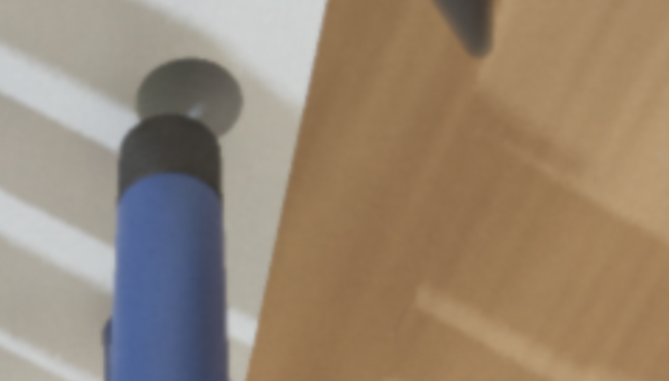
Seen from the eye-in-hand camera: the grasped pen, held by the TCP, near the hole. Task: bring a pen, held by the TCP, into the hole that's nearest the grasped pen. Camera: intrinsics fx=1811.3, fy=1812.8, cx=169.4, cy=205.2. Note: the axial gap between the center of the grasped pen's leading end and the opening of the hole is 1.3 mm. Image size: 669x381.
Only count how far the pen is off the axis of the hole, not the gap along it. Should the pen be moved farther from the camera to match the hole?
No

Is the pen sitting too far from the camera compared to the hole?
Yes

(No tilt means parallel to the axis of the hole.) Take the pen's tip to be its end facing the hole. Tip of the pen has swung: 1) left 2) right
2

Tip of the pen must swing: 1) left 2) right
1

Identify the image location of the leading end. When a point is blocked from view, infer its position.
[170, 149]

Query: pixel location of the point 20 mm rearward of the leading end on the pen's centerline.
[170, 283]

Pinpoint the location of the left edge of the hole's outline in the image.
[135, 106]

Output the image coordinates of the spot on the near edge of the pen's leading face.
[167, 116]

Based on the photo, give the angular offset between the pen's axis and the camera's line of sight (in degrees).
36°

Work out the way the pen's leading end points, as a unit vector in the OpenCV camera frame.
[0.00, -0.61, 0.79]

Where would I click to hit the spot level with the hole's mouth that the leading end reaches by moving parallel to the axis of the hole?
[169, 142]

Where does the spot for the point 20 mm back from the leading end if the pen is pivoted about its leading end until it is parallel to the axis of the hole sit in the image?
[176, 283]

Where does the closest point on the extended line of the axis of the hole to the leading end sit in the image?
[189, 110]
